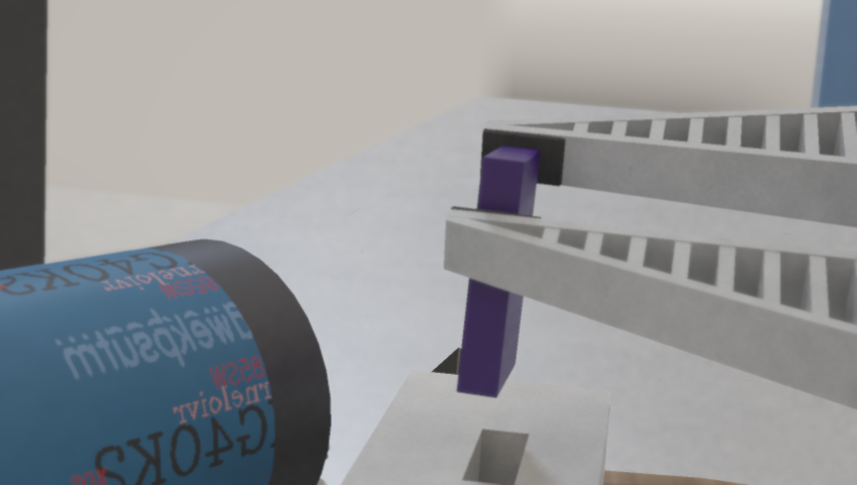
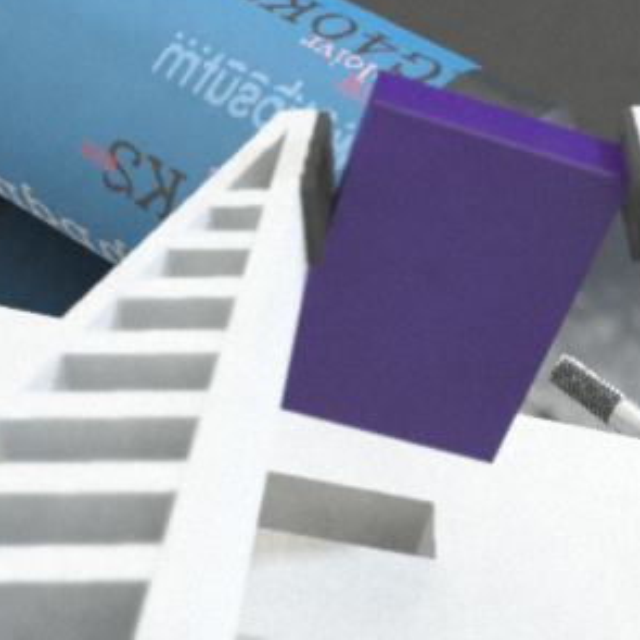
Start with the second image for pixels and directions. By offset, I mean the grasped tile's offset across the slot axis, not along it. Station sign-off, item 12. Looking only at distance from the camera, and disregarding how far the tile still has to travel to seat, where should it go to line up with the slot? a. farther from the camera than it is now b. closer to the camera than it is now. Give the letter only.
b
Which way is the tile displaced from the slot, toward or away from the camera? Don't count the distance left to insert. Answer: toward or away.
away
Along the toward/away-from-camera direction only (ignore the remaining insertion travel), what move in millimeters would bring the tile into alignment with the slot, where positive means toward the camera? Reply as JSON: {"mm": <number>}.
{"mm": 3.6}
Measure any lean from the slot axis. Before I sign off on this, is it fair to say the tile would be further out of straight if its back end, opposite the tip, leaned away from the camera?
No
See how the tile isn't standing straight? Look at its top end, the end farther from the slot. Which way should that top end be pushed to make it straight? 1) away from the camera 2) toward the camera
1
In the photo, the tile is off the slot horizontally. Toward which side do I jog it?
The left side
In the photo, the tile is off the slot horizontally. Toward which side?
The right side
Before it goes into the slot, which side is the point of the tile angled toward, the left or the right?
It's angled toward the left.
